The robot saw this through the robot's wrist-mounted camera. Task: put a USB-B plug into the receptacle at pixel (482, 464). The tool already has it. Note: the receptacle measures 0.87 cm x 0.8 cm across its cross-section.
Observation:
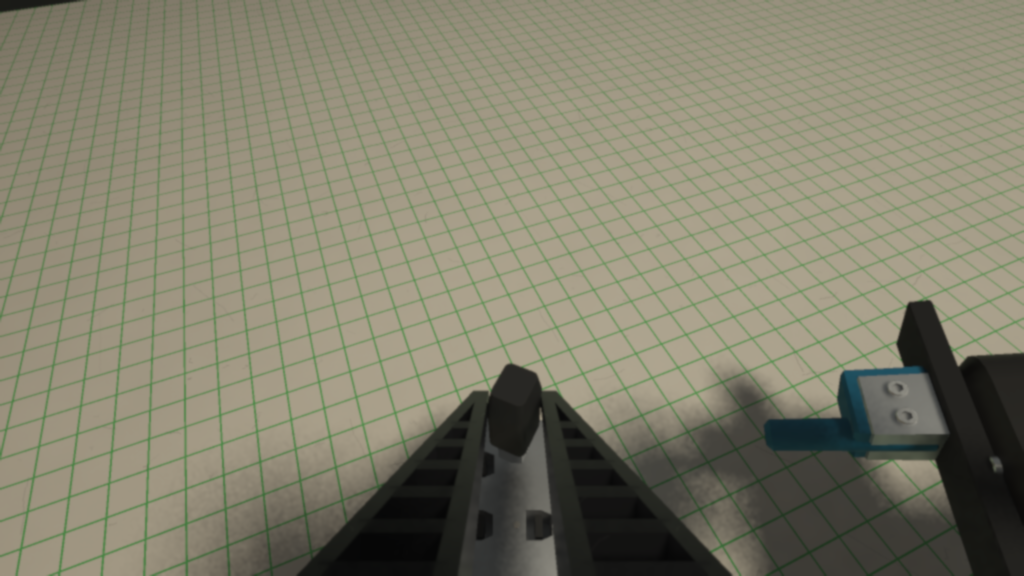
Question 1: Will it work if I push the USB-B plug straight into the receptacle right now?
Not yet. Swing the USB-B plug's upper end 4 degrees toward the viewer, pivoting on its bottom. Turn it 25 degrees anticlockwise, as seen from its upper end. Move the USB-B plug 10.6 mm to the left and 1.0 mm away from the viewer. Then guide it straight in.

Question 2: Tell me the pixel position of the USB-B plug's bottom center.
(514, 451)

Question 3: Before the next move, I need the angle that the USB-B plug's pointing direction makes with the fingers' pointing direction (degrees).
54 degrees

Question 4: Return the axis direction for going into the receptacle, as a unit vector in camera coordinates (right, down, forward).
[0.00, 0.64, 0.77]

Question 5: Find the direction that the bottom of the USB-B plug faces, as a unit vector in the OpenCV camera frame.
[0.00, 0.69, 0.72]

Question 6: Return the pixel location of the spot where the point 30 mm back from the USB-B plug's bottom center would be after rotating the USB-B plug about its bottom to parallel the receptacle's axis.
(514, 407)

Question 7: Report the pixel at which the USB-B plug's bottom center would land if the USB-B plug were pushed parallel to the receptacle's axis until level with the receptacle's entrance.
(514, 464)

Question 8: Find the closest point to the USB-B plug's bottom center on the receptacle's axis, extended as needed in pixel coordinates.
(480, 450)
